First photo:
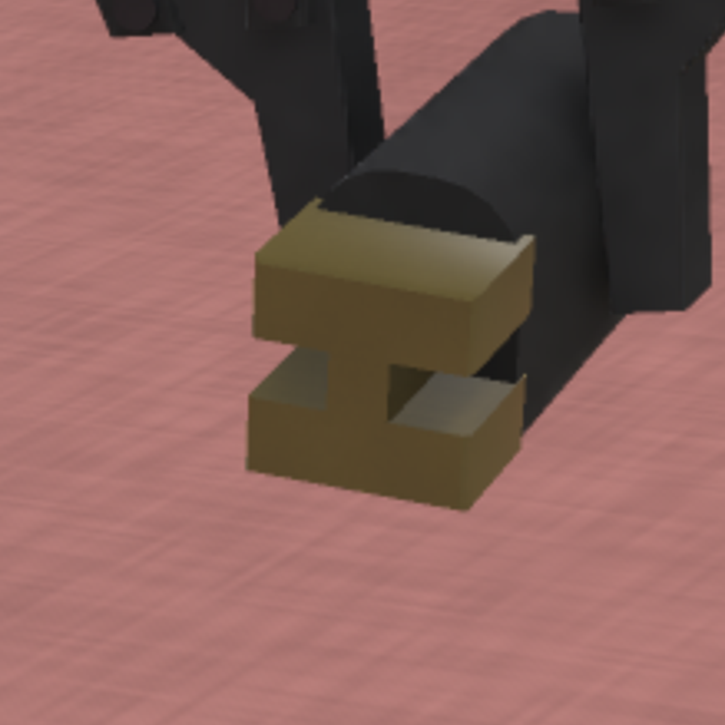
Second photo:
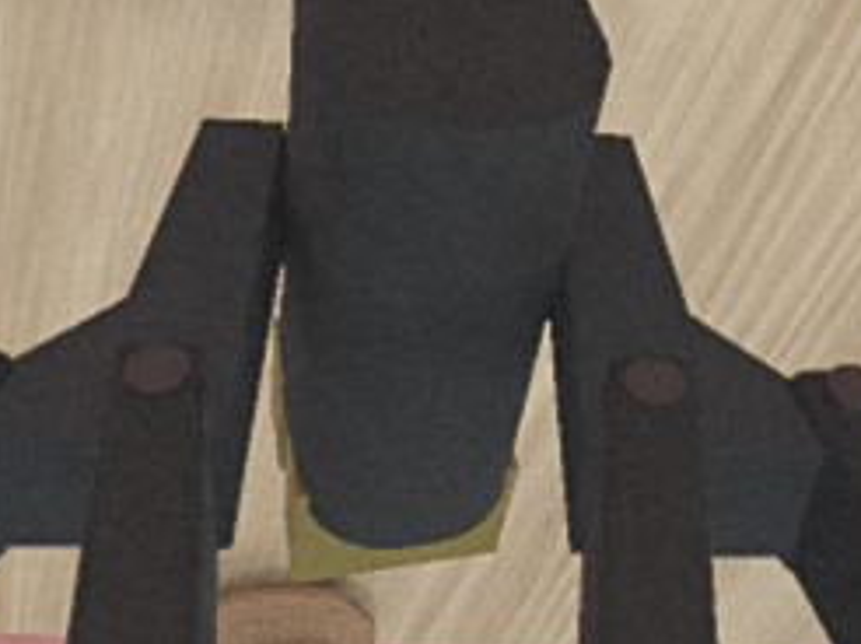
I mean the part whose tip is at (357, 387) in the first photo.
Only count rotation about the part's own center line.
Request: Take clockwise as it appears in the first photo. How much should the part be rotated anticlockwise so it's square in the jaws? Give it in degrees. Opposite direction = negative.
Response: +12.3

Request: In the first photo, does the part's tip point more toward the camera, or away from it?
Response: toward

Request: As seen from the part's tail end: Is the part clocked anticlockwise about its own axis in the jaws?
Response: yes

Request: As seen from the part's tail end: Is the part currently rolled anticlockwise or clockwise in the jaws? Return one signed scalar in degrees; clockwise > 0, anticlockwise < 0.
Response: -12.3

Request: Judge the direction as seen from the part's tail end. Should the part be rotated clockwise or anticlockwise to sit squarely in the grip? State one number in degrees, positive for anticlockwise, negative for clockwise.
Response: -12.3
